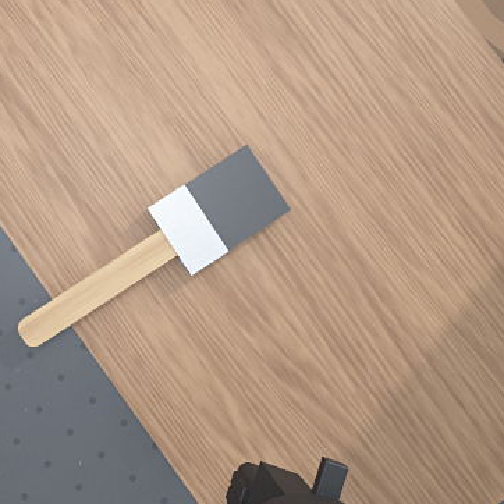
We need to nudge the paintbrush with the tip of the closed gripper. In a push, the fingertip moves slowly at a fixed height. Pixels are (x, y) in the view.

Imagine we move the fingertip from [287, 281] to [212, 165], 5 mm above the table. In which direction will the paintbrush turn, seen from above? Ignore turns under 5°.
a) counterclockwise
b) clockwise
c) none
a
